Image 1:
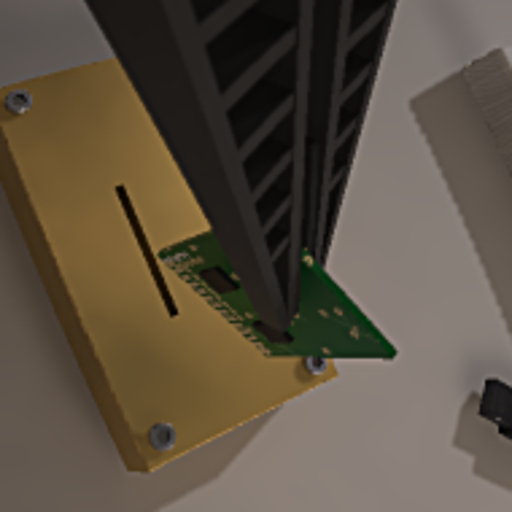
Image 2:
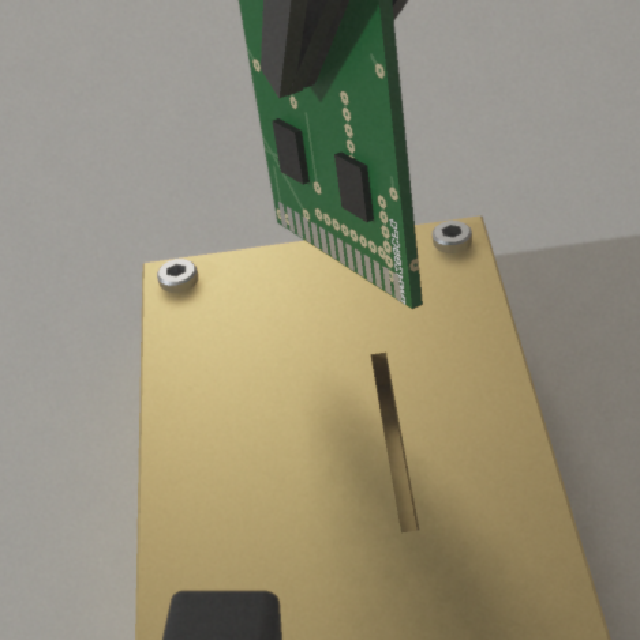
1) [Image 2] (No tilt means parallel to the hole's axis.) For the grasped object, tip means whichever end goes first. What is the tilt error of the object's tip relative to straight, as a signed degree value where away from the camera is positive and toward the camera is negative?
-9°
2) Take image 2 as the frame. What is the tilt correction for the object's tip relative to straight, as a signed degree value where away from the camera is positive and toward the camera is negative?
+9°
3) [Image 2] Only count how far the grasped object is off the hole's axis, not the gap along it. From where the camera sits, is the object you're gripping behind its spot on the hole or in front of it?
Behind
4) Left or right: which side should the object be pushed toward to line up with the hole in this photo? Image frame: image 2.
right
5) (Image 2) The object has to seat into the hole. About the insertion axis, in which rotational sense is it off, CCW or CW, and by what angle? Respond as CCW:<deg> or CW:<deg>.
CCW:29
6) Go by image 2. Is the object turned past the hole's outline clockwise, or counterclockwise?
counterclockwise
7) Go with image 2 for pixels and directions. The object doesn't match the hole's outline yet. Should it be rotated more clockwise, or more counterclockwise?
It should be rotated more clockwise.
